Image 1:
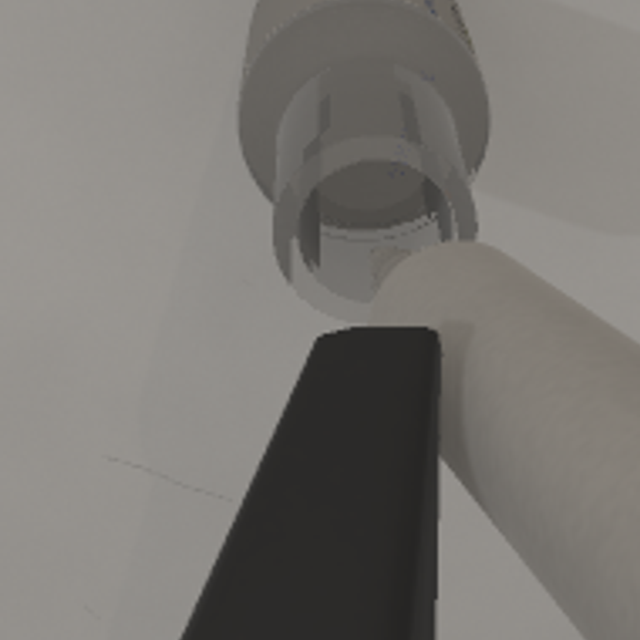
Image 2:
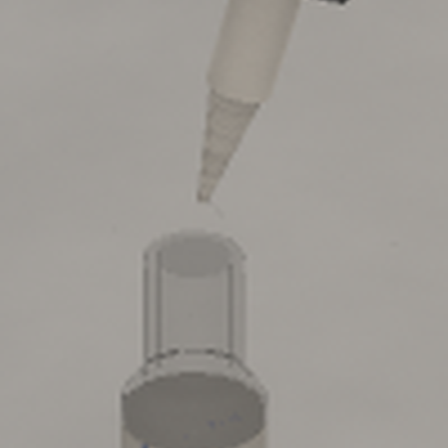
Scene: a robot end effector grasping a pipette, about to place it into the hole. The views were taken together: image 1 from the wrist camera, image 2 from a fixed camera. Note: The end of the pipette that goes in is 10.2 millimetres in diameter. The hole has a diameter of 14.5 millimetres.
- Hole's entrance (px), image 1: (375, 232)
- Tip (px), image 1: (379, 258)
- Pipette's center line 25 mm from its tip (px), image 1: (454, 327)
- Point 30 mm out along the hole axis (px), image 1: (390, 382)
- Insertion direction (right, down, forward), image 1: [-0.15, -0.32, 0.93]
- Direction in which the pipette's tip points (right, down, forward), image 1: [-0.33, -0.12, 0.94]
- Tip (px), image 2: (202, 200)
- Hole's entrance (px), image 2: (194, 257)
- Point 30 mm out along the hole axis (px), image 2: (195, 118)
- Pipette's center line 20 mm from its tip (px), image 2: (231, 109)
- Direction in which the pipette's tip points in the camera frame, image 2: [-0.27, 0.83, 0.48]
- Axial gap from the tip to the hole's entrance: 11.4 mm
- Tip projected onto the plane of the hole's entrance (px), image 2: (202, 252)
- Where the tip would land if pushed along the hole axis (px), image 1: (375, 210)
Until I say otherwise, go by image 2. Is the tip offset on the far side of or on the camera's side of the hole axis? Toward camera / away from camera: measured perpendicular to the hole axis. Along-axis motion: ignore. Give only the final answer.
Far side
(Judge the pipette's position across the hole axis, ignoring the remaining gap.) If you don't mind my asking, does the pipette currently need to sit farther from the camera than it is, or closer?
closer
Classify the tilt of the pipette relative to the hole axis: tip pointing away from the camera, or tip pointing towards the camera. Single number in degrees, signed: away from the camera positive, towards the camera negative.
-2
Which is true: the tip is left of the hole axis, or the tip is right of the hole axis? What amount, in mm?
Right, 1.4 mm
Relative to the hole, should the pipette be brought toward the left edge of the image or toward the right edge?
It should be brought toward the left edge.
